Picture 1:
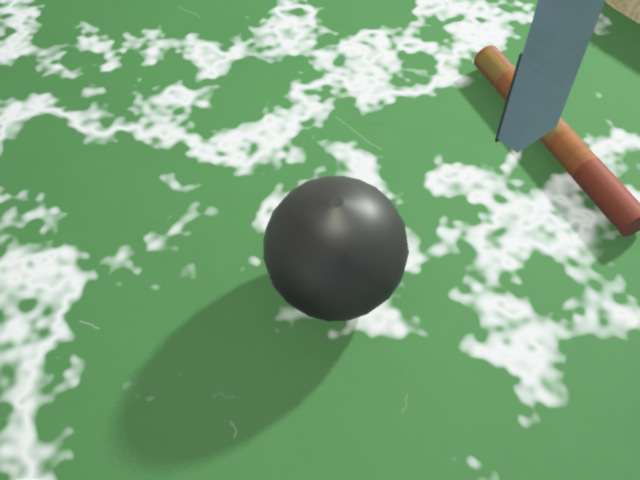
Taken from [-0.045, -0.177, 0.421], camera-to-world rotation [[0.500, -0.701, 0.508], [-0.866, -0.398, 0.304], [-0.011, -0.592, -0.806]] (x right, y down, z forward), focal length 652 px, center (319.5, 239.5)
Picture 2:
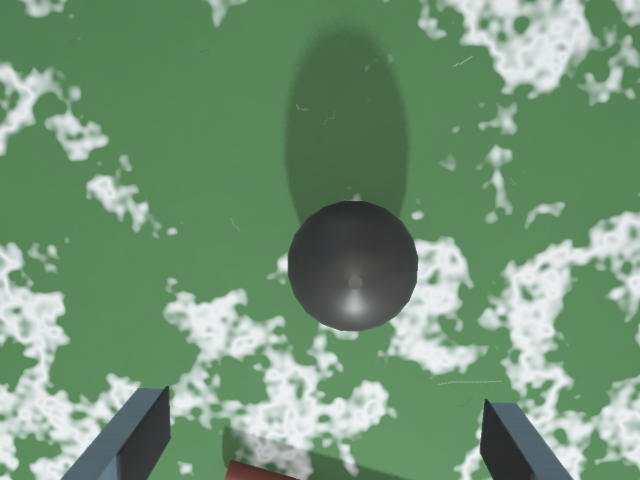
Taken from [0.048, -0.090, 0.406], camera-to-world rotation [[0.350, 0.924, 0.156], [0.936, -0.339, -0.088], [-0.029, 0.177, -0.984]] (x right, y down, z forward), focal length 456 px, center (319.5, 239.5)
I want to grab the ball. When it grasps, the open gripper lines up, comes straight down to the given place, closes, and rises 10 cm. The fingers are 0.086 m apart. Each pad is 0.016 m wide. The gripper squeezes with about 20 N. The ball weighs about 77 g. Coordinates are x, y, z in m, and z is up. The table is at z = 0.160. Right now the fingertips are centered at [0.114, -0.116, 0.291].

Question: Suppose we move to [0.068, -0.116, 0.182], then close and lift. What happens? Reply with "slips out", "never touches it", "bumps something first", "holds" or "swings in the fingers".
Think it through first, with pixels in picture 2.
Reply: Open fingertips: [210, 212] and [383, 217]
Their height above the table: 0.022 m
Way in: a finger hits the ball at [391, 244].
Answer: bumps something first

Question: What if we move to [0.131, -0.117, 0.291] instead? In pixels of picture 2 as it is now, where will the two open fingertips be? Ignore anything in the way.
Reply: [192, 466] and [497, 479]

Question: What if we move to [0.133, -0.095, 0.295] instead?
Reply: [262, 459] and [584, 474]

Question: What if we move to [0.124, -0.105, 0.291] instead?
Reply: [221, 432] and [532, 445]
